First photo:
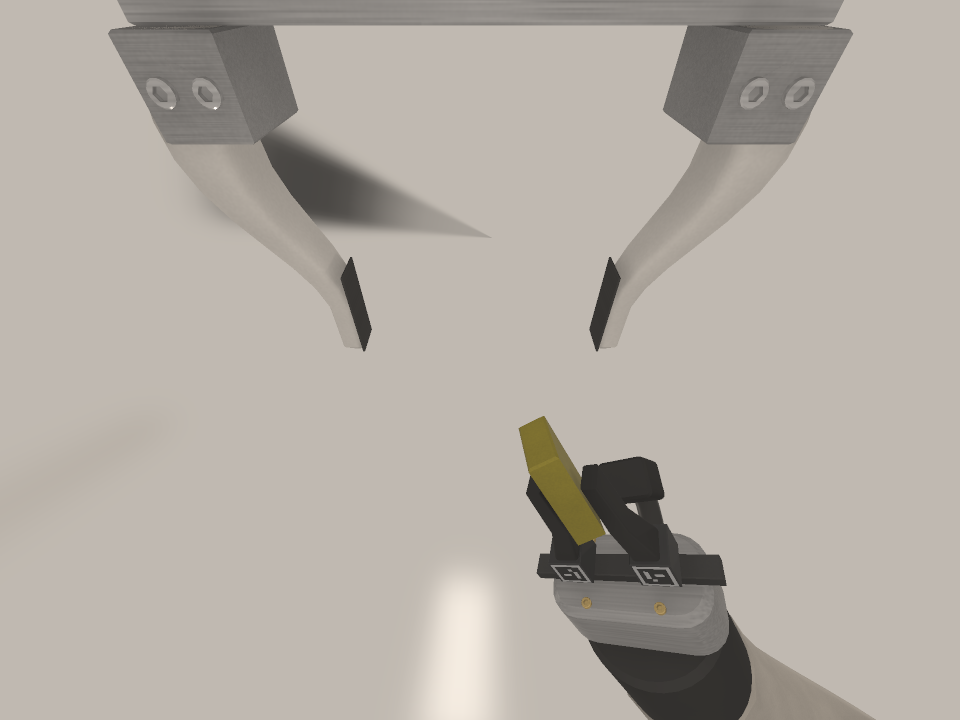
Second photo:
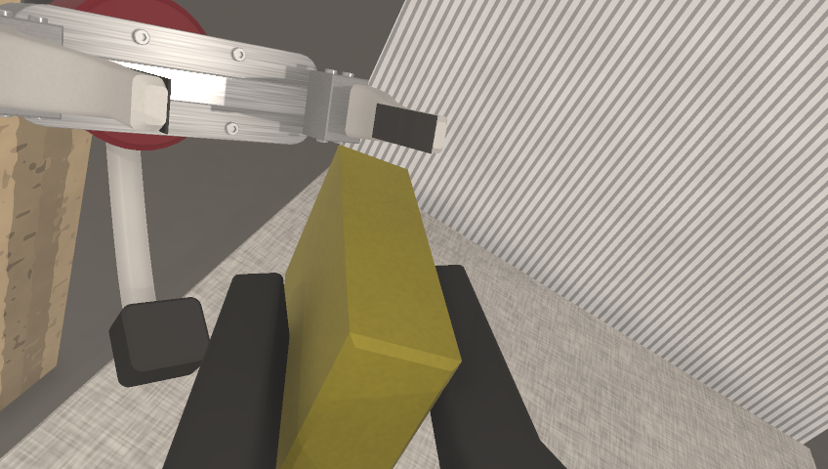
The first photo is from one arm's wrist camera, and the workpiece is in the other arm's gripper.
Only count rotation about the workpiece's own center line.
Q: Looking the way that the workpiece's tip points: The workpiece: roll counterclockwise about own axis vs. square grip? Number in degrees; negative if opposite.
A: -23

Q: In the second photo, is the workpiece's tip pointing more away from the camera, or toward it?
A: away
